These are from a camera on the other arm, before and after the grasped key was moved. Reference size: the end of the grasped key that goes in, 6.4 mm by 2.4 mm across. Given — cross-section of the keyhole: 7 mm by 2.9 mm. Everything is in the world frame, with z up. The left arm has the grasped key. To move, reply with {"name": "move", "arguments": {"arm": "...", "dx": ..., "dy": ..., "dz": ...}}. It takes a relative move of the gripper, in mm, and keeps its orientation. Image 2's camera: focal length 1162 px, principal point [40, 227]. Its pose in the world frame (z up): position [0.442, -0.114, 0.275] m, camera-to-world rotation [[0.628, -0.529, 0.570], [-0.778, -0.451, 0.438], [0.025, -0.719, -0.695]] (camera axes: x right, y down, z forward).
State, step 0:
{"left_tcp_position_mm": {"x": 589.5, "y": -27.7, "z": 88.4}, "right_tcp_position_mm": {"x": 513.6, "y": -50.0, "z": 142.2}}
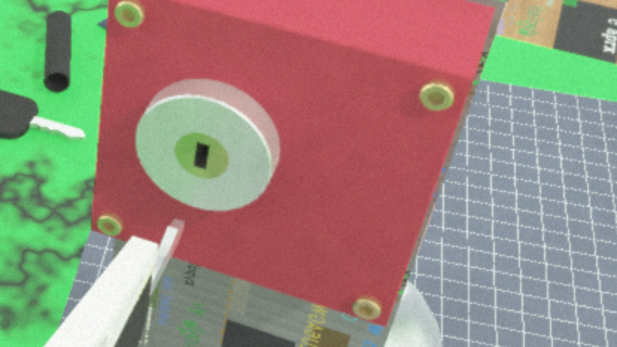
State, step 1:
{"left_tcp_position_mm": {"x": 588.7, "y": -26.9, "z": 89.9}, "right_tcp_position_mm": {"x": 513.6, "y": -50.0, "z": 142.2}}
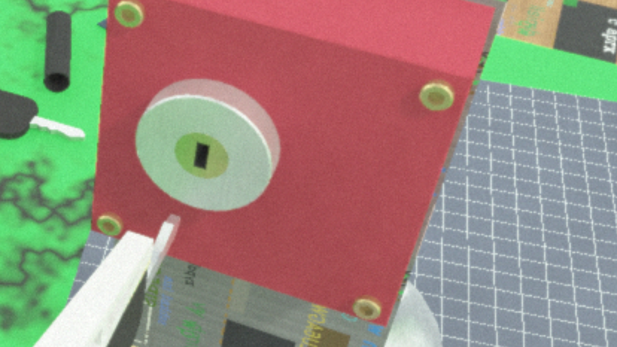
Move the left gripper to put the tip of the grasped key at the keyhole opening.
{"name": "move", "arguments": {"arm": "left", "dx": 1.5, "dy": -3.3, "dz": 20.0}}
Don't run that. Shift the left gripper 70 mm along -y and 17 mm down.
{"name": "move", "arguments": {"arm": "left", "dx": 0.0, "dy": -70.0, "dz": -17.0}}
